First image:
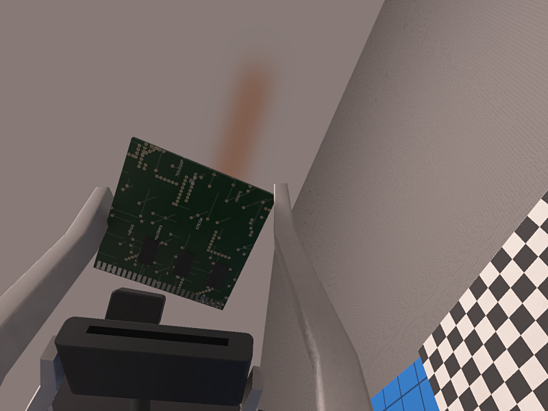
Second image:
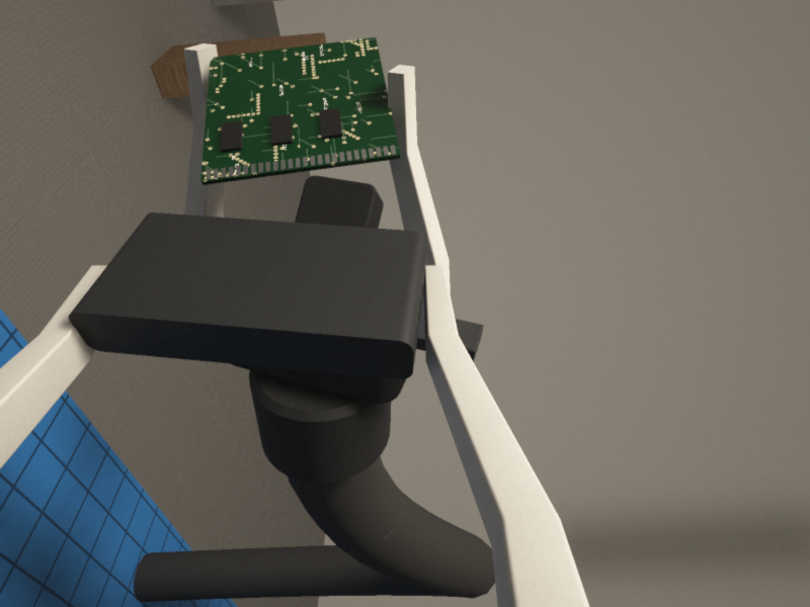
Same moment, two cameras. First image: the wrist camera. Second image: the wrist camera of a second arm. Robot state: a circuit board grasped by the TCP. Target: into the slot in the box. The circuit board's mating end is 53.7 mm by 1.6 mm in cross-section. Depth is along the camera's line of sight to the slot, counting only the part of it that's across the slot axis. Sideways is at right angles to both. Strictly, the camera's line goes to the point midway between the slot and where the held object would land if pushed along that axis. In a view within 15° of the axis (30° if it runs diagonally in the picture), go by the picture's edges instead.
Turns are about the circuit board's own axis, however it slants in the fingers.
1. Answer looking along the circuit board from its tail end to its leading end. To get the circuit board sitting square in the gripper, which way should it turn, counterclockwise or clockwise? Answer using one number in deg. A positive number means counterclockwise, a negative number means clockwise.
-3.1

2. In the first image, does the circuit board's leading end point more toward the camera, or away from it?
away

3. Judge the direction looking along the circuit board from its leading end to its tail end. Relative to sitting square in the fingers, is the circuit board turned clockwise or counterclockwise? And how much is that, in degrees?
clockwise, 3.1°
